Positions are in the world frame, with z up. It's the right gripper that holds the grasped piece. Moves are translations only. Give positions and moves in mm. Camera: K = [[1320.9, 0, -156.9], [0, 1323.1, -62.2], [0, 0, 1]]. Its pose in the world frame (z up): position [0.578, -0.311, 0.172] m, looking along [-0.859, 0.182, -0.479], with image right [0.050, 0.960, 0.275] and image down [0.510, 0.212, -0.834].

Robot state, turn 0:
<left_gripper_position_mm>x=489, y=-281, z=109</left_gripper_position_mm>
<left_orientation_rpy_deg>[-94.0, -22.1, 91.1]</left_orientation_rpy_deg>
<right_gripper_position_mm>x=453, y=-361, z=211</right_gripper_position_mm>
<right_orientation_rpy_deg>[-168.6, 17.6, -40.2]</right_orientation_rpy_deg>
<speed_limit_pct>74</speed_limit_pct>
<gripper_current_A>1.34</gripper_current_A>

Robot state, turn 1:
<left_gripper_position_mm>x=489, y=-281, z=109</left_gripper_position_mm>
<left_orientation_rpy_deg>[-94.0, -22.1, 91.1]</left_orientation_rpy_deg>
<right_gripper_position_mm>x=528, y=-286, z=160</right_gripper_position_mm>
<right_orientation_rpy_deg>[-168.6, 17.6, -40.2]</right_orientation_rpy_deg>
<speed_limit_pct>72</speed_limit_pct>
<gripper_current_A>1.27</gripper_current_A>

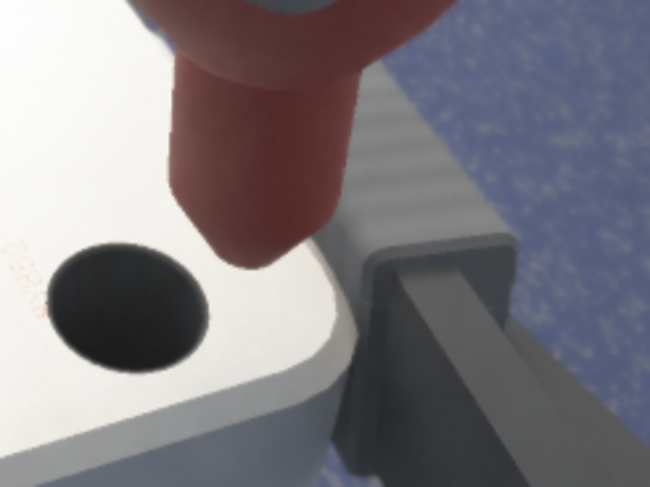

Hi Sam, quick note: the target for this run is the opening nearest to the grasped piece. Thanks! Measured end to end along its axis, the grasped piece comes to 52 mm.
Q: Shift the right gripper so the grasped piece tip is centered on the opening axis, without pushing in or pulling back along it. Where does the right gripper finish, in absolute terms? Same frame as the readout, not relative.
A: x=525, y=-291, z=158
